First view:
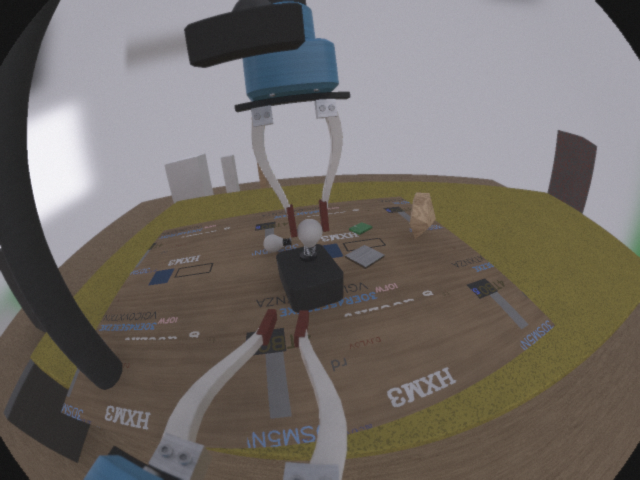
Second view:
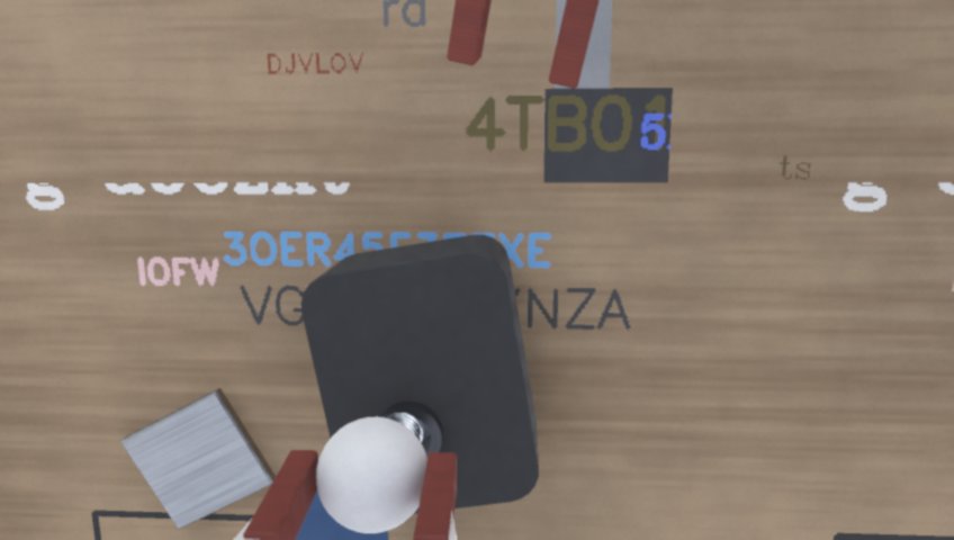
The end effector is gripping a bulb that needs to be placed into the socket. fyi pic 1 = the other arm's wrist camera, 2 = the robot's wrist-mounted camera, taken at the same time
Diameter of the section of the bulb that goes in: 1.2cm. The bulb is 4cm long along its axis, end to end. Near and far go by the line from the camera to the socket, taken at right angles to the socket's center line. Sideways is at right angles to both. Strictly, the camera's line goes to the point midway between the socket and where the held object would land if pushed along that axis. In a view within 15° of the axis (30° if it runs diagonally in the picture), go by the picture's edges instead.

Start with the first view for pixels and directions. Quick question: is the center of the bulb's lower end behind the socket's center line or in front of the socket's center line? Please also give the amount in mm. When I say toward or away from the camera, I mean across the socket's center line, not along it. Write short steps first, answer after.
The first view: leading end at [309, 253], socket at [308, 254]
The second view: leading end at [402, 432], socket at [408, 438]
Let g be the gap along the axis, d the offset away from the first view's camera, and s the offset to the right in the first view
s ≈ 1.4 mm
In the first view it looks 0.7 mm out along the axis: 0.85 g + 0.53 d = 0.7
In the second view it looks -0.8 mm out along the axis: 0.45 g + 0.86 d + 0.22 s = -0.8
Solving: g = 2.4 mm, d = -2.6 mm
=> In front, 2.6 mm
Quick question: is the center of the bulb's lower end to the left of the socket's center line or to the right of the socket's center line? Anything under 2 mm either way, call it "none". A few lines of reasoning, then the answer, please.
Leading end at [309, 253], socket at [308, 254]
Gap along the axis ≈ 2.4 mm
Pushed straight in, it lands at [309, 255]
Its miss has a component of 1.3 px to the right
Scale that way ≈ 0.93 px/mm
Offset = 1.3 / 0.93 = 1.4 mm
=> none
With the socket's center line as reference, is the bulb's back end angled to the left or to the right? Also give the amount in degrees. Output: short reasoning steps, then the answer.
Leading end at [309, 253]
30 mm back along its center line: [309, 228]
If it were straight, that would be at [307, 227]
The difference has a component of 2.5 px to the right
At about 1.01 px/mm, that's 2.5 / 1.01 = 2.5 mm
Its back end leans asin(2.5 / 30) = 5° that way, so its leading end points to the left
=> Right, 5°
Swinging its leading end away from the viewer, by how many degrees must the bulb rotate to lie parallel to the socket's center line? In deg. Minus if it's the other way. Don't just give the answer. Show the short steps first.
If it were straight, the bulb would be seen about 58° from end-on
It's seen about 54° from end-on
Its back end leans 58 - 54 = 4° toward the viewer, so its leading end points away from the viewer
=> -4
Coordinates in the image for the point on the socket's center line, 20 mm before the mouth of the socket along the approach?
[306, 237]
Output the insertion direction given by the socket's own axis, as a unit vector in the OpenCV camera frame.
[0.05, 0.85, 0.52]
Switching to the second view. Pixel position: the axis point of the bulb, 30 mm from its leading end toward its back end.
[369, 479]
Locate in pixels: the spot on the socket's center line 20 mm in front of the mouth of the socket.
[394, 474]
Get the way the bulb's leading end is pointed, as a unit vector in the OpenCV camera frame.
[0.14, -0.11, 0.98]
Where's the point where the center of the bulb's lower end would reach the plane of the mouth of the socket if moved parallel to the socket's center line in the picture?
[403, 428]
